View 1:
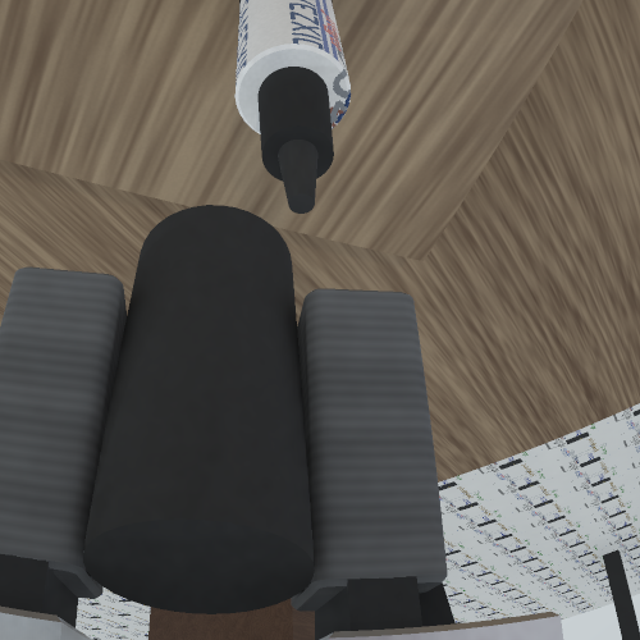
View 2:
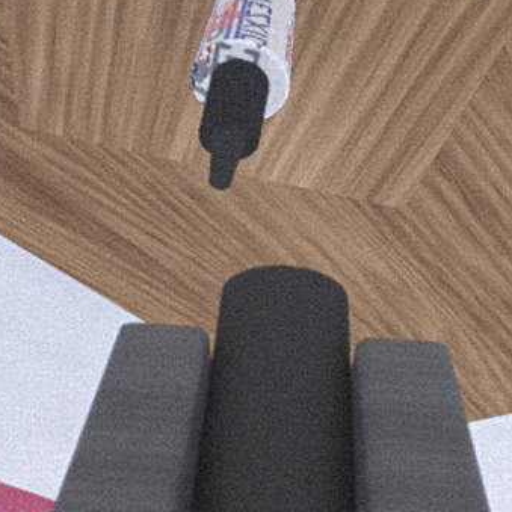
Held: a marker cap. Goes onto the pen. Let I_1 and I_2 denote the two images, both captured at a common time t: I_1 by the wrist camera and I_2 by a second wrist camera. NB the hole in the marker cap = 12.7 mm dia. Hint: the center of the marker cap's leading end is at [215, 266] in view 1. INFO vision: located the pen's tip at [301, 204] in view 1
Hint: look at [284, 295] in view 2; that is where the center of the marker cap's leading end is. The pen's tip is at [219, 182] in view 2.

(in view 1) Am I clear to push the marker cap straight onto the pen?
No. Tilt the marker cap's rear end 7° to the far side, pivoting on its leading end. Move the marker cap 10.2 mm right and 5.1 mm to the far side. Then slide it straight on.
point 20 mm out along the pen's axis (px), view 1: [310, 323]
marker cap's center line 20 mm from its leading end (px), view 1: [206, 412]
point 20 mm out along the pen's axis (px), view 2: [195, 298]
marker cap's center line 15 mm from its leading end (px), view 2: [277, 422]
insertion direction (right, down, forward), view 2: [0.07, -0.65, 0.76]
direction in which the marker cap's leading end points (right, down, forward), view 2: [0.07, -0.74, 0.67]
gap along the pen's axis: 16.2 mm
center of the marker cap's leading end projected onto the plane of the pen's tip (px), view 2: [289, 204]
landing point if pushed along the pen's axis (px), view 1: [221, 173]
